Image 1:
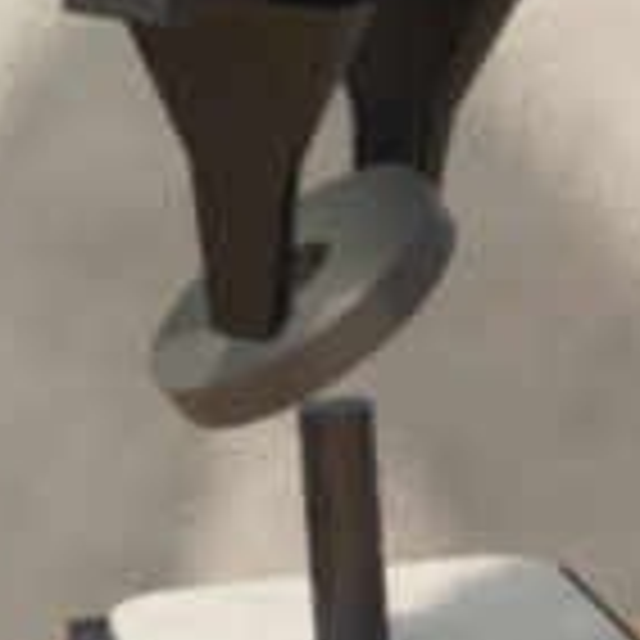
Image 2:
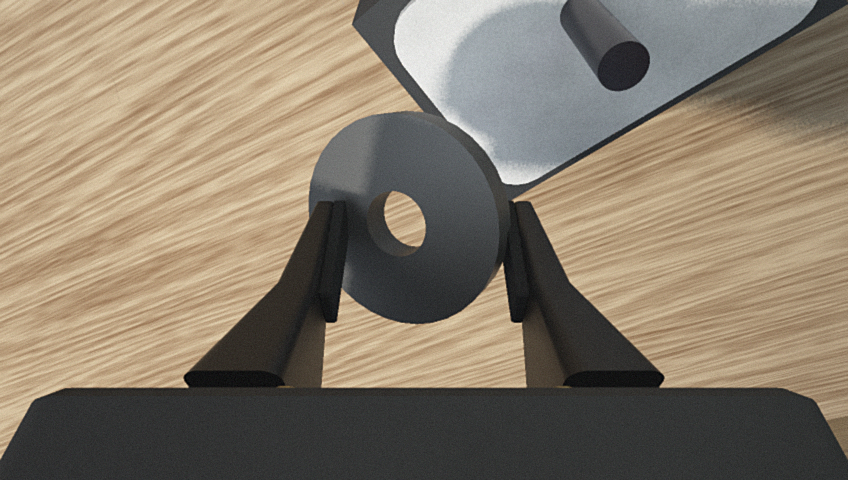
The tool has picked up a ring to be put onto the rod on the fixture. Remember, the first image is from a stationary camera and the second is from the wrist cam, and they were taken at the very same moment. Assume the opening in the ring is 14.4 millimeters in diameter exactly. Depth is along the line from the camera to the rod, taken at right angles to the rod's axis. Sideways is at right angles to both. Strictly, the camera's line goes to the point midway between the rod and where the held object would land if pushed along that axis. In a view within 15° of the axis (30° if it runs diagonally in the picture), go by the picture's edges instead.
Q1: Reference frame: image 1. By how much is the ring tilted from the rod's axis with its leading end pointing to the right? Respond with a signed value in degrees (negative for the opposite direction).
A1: +30
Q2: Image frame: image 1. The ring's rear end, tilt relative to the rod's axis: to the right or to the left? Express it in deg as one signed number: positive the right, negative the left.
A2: -30
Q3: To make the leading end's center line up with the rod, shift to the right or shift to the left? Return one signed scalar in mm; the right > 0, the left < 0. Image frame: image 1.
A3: +1.6
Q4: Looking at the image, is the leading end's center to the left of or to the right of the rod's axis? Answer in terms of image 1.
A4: left
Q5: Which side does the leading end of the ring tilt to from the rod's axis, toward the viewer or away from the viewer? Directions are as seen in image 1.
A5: away
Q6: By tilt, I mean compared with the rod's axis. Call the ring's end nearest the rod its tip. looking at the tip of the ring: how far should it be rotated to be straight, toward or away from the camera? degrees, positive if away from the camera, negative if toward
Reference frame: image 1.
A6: -16°
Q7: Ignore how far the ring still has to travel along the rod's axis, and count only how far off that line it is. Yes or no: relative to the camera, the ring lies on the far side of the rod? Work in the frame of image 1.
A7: No
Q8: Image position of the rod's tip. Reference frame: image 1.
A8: [335, 405]
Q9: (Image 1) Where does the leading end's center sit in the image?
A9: [317, 316]
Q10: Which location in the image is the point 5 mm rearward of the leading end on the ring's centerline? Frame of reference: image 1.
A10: [297, 289]
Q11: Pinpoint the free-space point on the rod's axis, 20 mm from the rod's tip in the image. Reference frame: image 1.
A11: [325, 276]
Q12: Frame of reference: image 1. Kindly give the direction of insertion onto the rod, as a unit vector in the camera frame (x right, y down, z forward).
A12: [0.07, 0.98, 0.18]
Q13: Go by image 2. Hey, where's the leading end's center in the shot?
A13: [411, 215]
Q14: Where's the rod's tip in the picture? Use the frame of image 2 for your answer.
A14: [623, 67]
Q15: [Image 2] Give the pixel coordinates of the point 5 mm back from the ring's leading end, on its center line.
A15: [401, 221]
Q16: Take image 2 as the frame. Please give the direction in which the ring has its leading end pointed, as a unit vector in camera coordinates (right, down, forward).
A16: [0.44, -0.28, 0.85]
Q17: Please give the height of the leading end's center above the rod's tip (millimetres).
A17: 23.7 mm
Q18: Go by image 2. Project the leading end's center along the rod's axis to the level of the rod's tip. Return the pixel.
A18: [412, 161]
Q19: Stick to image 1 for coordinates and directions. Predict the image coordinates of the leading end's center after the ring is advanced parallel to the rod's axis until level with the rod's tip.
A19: [329, 482]
